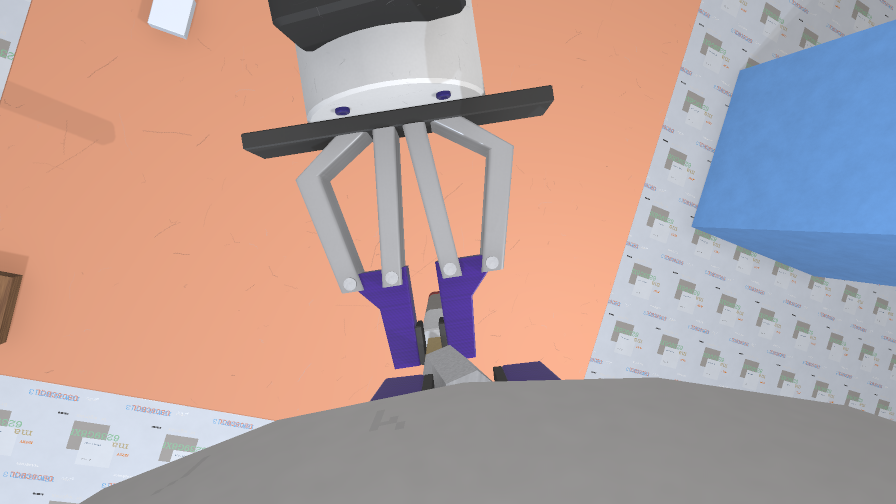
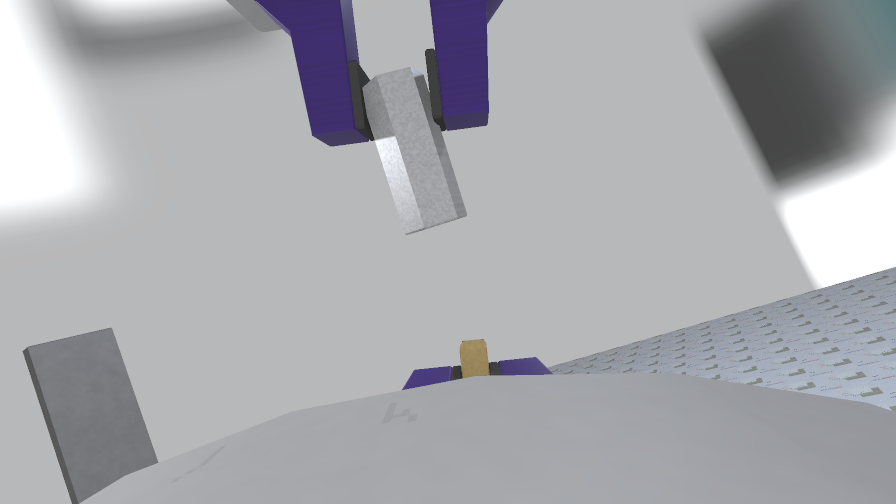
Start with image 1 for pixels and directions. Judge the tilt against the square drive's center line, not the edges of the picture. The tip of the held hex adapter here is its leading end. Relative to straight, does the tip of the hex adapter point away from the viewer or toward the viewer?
away
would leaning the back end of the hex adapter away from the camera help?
yes
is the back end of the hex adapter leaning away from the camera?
no
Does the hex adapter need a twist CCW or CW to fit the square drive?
It needs a 16° twist CCW.
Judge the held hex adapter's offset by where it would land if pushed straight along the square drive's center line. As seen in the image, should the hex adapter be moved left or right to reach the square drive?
Left
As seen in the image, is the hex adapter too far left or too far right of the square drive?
Too far right
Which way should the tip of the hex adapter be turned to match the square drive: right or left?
Right
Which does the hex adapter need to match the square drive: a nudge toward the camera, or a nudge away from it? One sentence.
It needs a nudge away from the camera.
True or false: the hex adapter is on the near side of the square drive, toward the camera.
True
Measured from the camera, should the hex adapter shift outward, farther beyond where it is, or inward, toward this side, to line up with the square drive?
Outward
